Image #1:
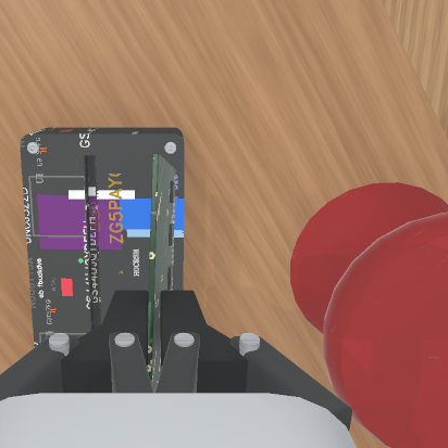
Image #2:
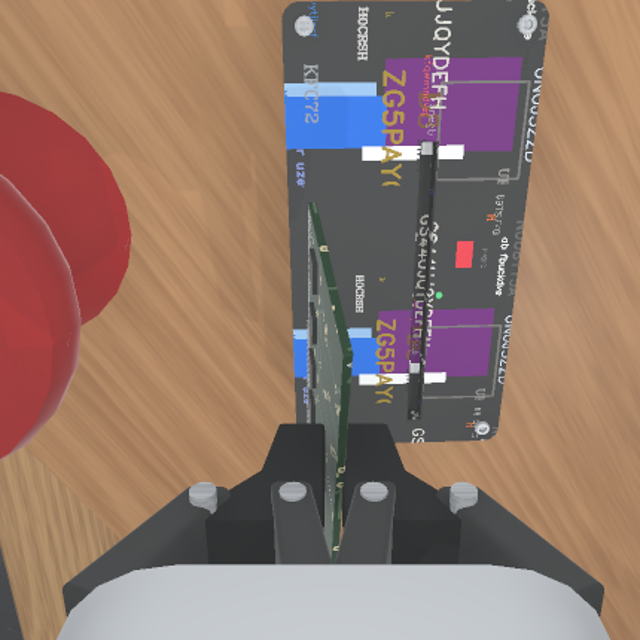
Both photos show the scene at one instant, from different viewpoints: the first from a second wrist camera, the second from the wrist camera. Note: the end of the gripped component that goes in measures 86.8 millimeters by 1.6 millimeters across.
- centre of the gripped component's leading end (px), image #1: (170, 290)
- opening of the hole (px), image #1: (93, 260)
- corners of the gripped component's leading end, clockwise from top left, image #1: (171, 175), (175, 175), (169, 410), (164, 409)
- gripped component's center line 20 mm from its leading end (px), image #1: (162, 301)
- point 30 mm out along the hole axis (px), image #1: (78, 291)
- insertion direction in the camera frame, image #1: [0.04, -0.22, 0.97]
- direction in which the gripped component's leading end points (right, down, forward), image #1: [0.15, 0.06, 0.99]
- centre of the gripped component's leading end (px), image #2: (310, 349)
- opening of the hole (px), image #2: (421, 295)
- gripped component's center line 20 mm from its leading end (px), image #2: (321, 413)
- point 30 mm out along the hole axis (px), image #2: (441, 345)
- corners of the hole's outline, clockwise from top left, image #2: (422, 142), (437, 142), (420, 420), (407, 420)
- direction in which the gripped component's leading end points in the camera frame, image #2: [-0.15, -0.64, 0.76]
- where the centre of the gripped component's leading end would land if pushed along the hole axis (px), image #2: (309, 299)
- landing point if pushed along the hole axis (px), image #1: (170, 259)
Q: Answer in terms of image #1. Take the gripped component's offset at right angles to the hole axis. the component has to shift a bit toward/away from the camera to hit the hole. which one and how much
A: away, 8.1 mm
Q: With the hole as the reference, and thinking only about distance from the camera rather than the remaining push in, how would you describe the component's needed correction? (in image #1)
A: Further from the camera
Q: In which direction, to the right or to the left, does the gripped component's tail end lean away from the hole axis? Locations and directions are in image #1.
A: left
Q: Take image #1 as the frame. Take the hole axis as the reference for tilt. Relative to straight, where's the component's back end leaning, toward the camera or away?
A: It's leaning toward the camera.
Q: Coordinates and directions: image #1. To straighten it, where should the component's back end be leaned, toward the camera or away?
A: It should be leaned away from the camera.
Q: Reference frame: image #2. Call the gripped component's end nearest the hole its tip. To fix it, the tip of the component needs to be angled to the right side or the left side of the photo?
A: It needs to be angled to the right side.
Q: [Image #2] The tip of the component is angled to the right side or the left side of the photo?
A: It is angled to the left side.
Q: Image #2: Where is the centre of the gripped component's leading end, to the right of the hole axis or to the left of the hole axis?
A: left
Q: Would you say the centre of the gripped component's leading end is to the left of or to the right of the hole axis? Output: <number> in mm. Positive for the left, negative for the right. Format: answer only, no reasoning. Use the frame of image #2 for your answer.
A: 32.1
